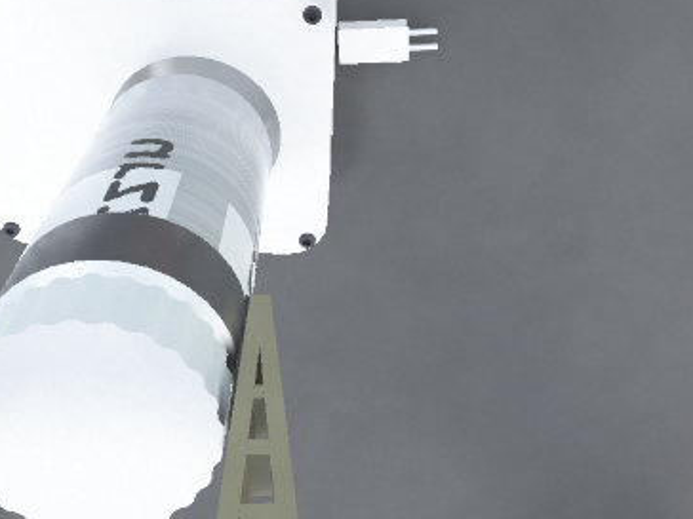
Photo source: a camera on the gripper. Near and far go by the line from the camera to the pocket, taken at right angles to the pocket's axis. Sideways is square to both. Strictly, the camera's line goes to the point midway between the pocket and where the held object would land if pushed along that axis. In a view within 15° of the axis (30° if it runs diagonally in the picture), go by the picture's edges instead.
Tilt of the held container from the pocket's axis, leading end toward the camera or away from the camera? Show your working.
If it were straight, the held container would be seen about 33° from end-on
It's seen about 28° from end-on
Its rear end leans 33 - 28 = 5° toward the camera, so its leading end points away from the camera
So: Away
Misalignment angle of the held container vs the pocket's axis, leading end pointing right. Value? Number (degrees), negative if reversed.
0
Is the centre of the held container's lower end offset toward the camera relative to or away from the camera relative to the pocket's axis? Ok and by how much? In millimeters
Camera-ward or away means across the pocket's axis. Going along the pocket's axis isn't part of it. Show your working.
Leading end at [185, 151], pocket at [194, 134]
Gap along the axis ≈ 12.4 mm
Pushed straight in, it lands at [194, 127]
Its miss has a component of 6.1 px toward the camera
Scale that way ≈ 3.13 px/mm
Offset = 6.1 / 3.13 = 1.9 mm
So: Toward, 1.9 mm
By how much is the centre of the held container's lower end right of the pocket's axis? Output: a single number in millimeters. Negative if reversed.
-0.8
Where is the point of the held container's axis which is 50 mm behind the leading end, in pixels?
[148, 258]
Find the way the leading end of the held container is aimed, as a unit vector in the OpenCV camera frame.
[-0.03, -0.35, 0.94]
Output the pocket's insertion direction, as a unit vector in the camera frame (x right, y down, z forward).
[0.00, -0.43, 0.90]
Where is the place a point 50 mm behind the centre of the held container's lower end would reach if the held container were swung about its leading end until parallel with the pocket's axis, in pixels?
[142, 275]
